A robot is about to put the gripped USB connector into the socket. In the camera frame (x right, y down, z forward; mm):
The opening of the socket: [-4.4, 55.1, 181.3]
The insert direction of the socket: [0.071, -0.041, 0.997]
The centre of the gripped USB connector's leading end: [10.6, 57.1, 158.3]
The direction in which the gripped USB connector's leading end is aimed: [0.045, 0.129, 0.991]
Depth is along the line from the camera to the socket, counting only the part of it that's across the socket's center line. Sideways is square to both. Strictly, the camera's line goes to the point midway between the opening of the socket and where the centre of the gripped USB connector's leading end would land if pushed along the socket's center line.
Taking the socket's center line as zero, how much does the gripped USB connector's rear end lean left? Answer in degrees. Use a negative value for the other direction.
0
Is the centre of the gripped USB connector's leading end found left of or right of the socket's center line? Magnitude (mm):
right, 16.6 mm
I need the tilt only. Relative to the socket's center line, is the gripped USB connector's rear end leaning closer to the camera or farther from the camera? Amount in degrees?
closer, 10°
